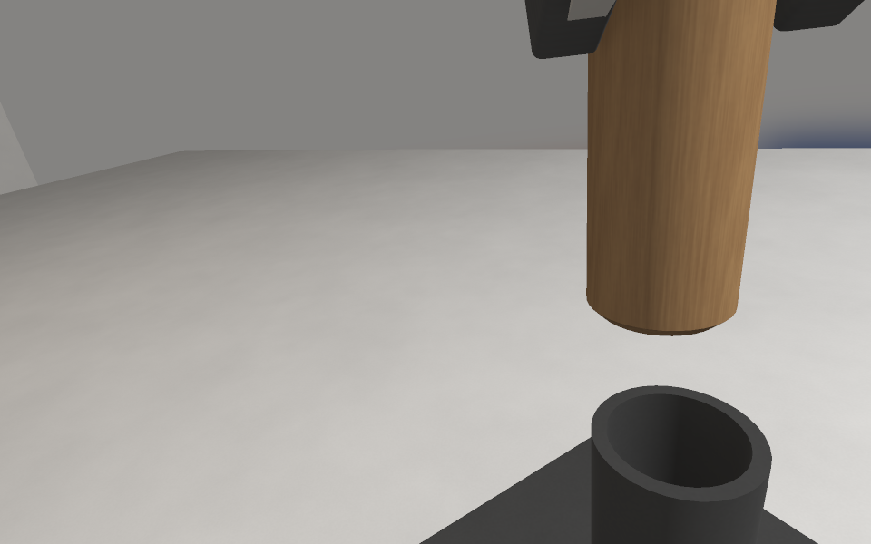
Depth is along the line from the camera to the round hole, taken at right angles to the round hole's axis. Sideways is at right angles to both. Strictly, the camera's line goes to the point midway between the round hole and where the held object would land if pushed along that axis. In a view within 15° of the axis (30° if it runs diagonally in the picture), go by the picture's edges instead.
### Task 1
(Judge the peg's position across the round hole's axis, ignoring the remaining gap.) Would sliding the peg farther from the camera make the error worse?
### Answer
Yes
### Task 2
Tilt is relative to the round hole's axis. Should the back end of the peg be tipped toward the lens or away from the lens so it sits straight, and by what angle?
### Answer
Toward the lens, 3°
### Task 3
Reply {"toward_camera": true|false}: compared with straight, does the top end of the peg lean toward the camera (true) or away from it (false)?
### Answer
{"toward_camera": false}
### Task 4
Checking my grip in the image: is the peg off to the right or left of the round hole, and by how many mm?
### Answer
Left, 4.5 mm
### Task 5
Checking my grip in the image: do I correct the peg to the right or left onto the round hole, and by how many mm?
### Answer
Right, 4.5 mm
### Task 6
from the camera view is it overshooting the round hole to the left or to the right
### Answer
to the left
